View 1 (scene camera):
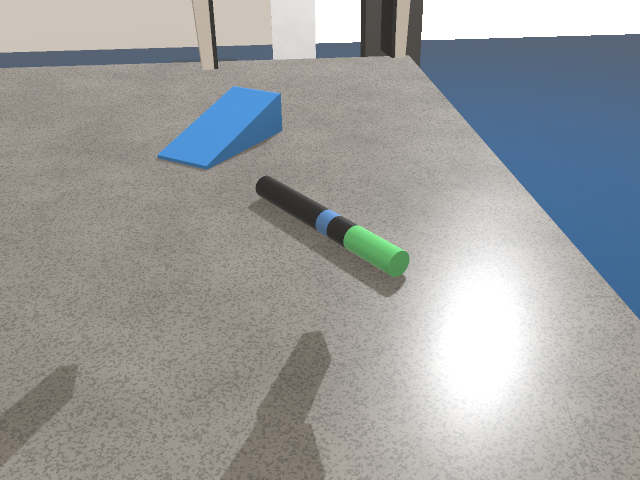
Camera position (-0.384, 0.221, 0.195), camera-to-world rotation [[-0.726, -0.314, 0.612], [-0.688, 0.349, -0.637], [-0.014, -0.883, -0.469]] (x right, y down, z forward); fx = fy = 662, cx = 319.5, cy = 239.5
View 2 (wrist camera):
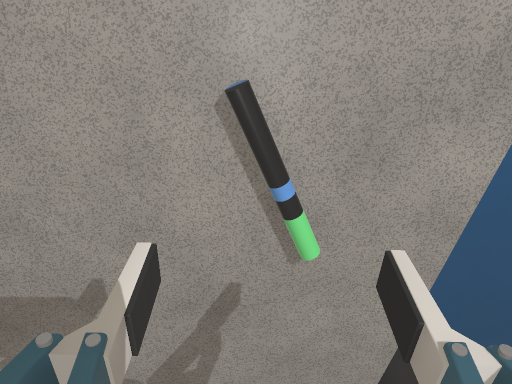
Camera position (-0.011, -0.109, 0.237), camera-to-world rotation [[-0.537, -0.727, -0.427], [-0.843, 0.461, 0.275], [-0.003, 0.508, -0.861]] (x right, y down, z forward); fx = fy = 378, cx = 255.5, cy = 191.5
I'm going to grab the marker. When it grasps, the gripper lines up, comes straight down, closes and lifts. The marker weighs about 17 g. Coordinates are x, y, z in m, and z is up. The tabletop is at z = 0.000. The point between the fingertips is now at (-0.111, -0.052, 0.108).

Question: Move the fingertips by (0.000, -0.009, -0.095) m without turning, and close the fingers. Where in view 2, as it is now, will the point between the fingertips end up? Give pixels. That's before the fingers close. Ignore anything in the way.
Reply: (278, 162)

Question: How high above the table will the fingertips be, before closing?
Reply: 0.013 m

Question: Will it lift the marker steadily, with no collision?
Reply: No.

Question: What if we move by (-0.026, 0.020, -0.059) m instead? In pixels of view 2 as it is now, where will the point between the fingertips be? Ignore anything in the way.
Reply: (262, 241)

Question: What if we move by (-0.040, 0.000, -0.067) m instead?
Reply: (299, 236)
